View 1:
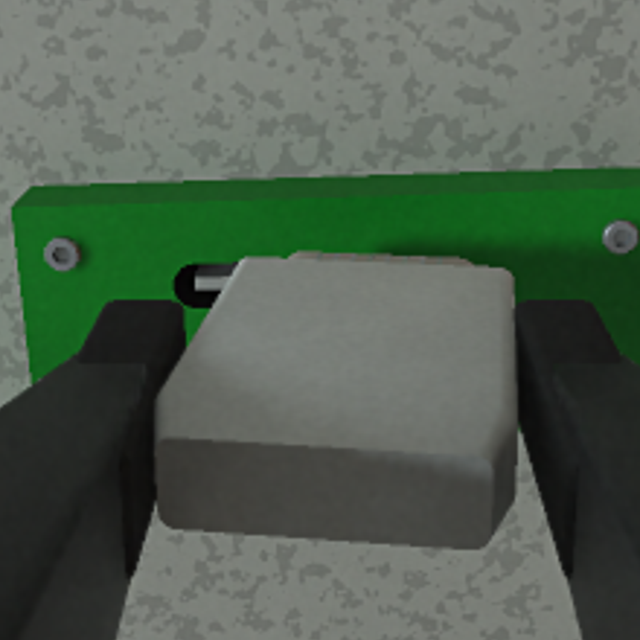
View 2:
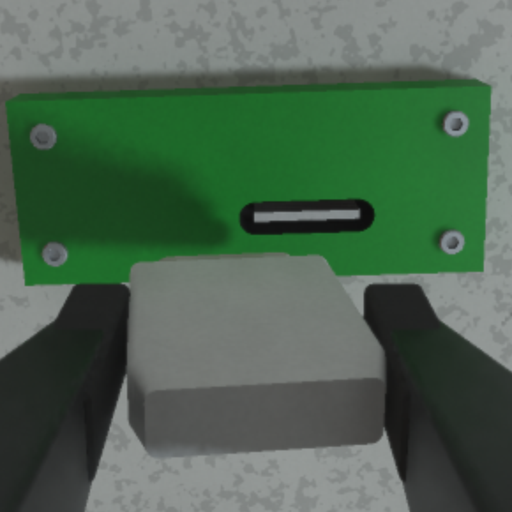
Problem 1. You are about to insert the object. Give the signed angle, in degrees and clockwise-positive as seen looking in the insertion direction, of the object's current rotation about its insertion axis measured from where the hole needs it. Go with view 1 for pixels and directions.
+2°
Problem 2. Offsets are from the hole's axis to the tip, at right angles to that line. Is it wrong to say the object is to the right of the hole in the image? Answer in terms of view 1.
No
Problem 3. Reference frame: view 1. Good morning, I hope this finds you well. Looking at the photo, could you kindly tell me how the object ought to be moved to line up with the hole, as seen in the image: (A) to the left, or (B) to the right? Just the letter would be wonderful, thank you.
A
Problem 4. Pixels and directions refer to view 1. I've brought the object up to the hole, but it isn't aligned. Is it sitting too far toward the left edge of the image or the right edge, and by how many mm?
The right edge, 12.4 mm
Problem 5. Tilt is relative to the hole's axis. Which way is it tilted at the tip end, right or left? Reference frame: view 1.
right
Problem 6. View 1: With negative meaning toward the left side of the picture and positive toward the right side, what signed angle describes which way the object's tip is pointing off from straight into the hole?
+7°
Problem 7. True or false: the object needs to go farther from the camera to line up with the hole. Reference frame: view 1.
True
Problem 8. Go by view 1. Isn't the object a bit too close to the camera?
Yes
